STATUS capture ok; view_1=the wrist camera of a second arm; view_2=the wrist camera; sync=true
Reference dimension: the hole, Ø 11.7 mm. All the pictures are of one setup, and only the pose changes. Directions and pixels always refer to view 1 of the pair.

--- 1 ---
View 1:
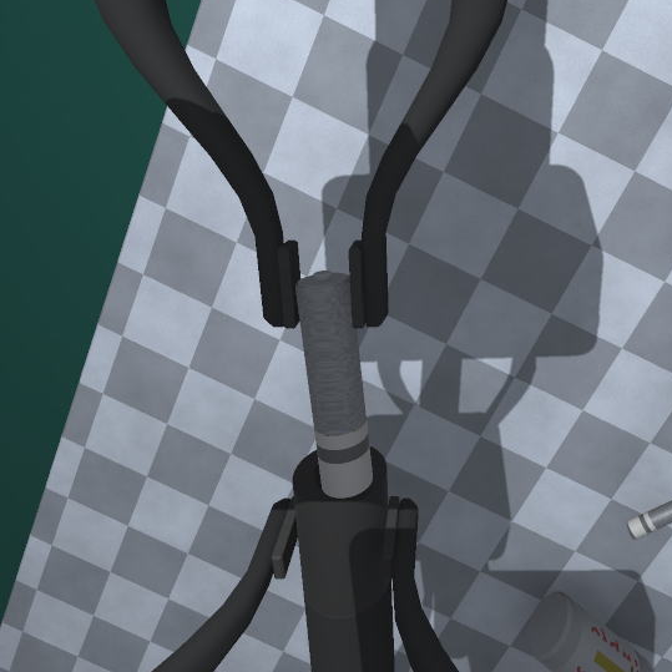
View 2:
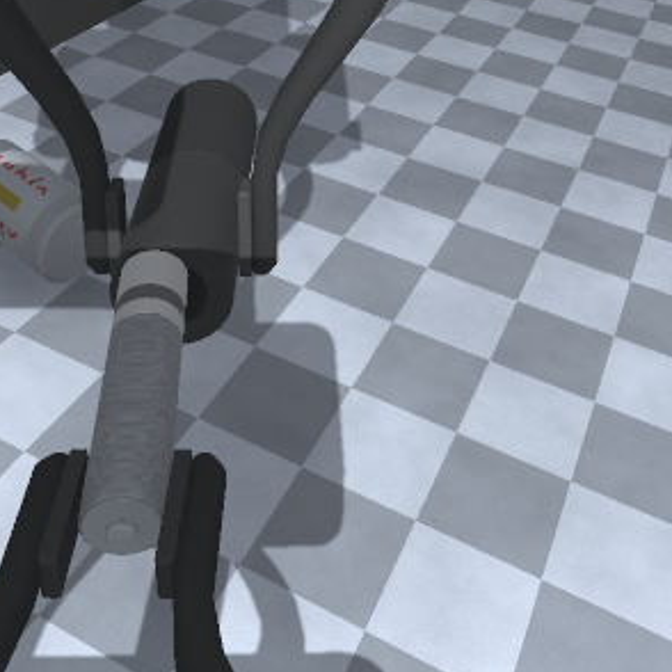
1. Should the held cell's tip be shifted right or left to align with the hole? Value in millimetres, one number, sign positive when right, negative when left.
-1.4

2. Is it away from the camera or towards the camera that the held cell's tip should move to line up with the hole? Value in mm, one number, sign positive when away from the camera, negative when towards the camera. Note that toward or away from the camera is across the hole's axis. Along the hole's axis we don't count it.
4.6

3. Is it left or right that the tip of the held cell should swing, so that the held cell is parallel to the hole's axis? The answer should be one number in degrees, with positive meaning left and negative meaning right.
3
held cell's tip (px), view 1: (347, 482)

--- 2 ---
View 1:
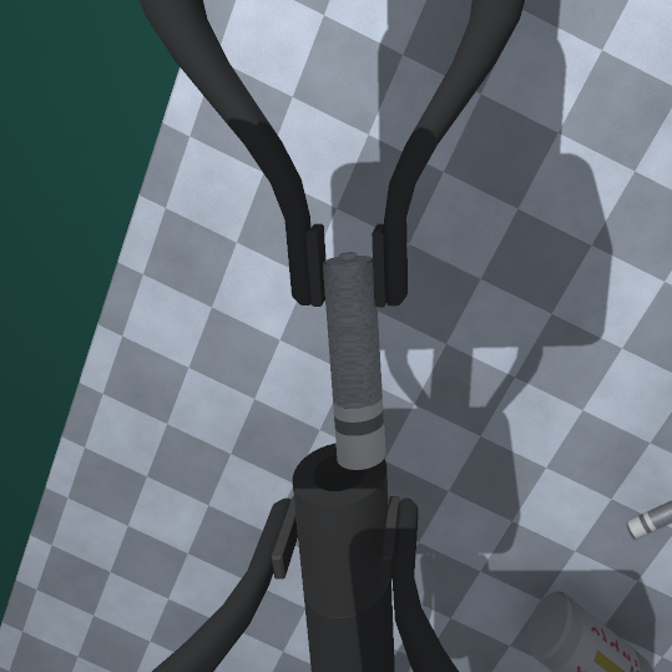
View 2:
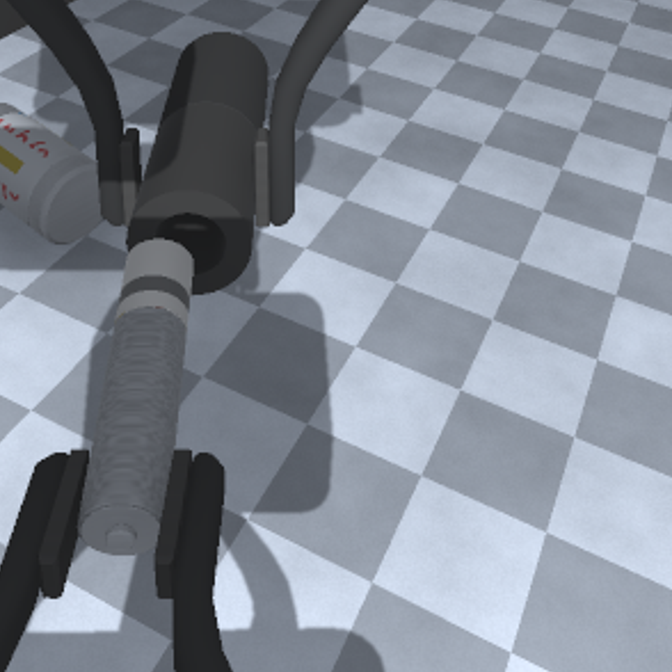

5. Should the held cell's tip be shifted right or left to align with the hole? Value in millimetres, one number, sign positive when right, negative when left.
-4.7

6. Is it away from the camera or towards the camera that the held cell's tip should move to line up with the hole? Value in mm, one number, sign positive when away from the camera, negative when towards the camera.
-0.9

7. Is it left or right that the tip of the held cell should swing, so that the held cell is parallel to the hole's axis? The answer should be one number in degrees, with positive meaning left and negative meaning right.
0
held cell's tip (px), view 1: (361, 457)

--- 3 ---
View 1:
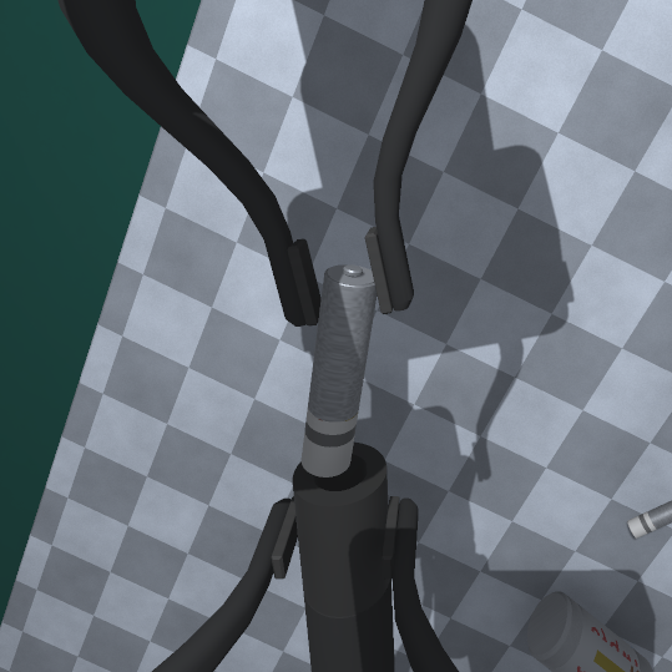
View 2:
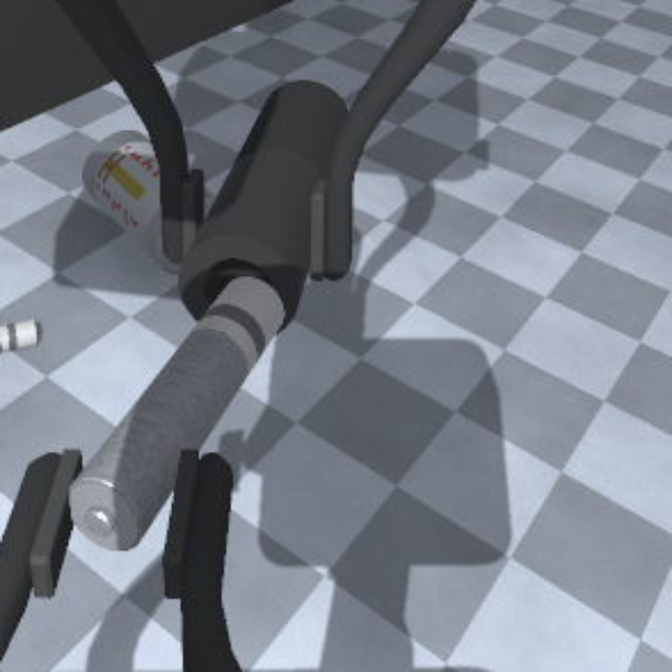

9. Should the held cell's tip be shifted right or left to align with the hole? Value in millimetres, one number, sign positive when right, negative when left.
2.9

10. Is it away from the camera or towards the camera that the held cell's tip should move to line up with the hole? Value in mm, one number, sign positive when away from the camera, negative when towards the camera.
-1.7

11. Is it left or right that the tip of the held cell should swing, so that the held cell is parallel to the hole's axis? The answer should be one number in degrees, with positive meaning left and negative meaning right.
-10
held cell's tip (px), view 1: (326, 460)

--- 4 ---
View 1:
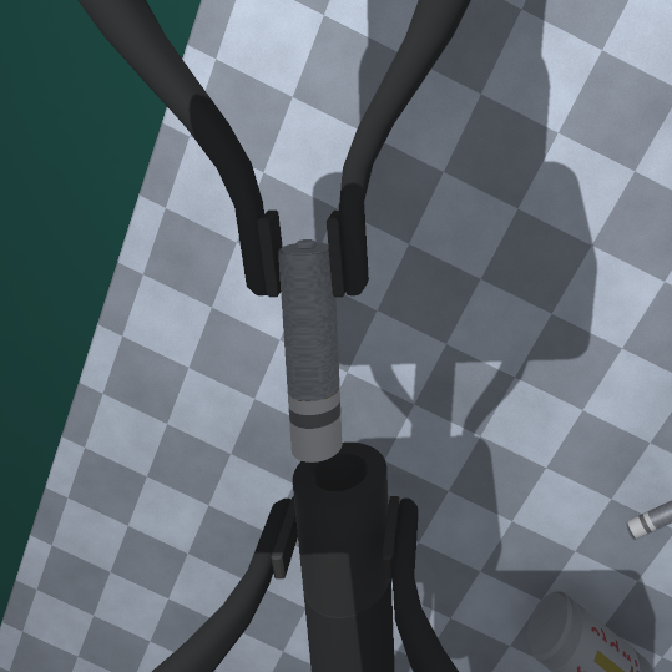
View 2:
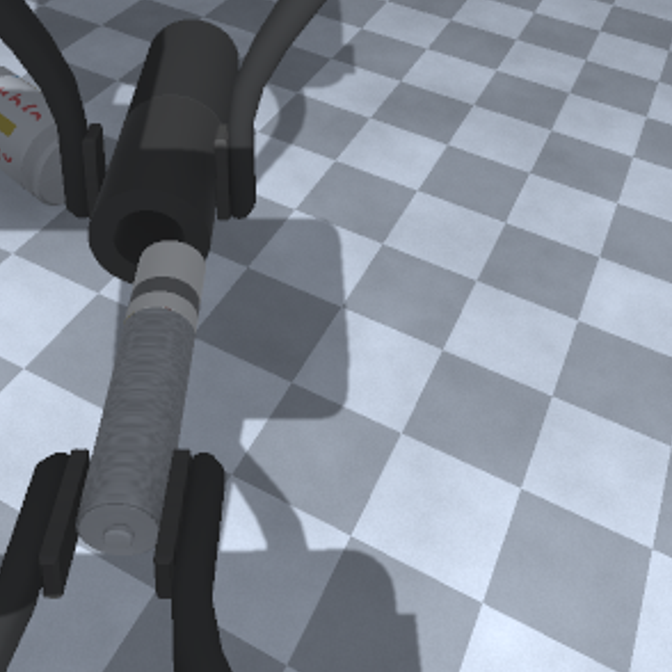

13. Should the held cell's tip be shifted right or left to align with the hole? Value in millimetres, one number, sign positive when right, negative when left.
4.4

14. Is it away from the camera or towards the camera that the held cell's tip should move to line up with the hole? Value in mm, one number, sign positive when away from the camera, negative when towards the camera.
-1.4

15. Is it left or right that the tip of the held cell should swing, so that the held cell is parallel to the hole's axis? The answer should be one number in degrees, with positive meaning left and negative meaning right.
-1
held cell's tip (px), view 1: (317, 448)

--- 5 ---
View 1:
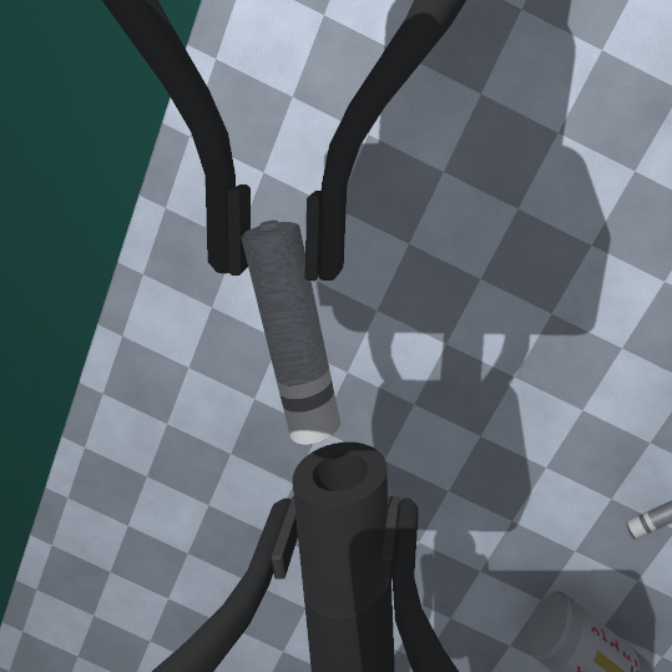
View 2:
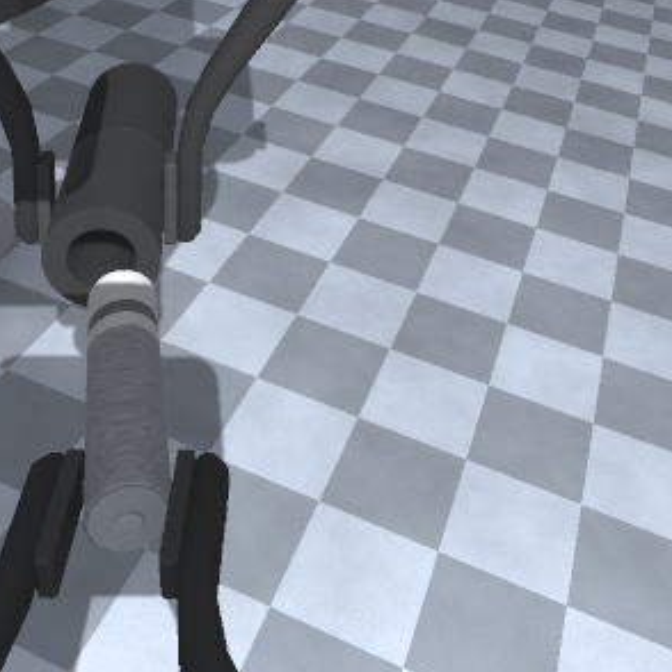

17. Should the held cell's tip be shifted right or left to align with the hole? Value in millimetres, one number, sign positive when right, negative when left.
4.4

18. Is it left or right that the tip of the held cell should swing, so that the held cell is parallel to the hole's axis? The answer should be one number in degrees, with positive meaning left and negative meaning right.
7
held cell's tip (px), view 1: (315, 429)
